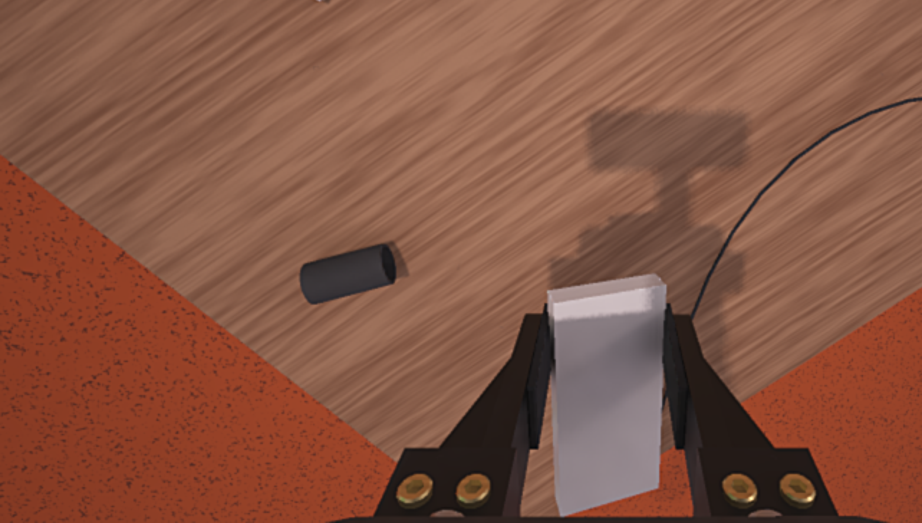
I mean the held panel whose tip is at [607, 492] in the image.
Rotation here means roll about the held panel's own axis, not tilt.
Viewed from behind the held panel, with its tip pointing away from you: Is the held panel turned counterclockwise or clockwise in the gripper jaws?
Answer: Counterclockwise
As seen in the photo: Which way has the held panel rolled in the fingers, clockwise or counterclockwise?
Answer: Counterclockwise
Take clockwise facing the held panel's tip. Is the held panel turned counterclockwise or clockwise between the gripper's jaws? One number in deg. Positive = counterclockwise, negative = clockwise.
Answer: -18
